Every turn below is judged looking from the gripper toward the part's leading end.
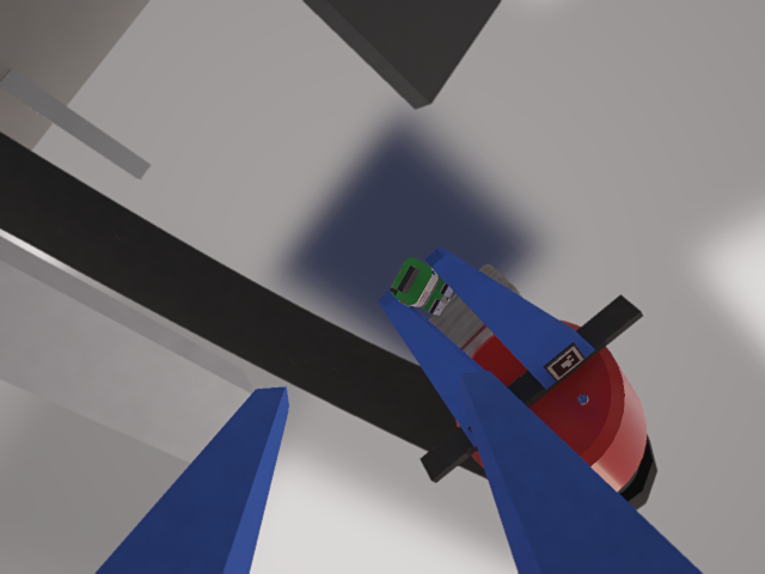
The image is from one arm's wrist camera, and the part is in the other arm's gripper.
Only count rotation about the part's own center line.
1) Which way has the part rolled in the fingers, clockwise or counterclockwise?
clockwise
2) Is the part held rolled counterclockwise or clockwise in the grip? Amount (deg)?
clockwise, 19.7°
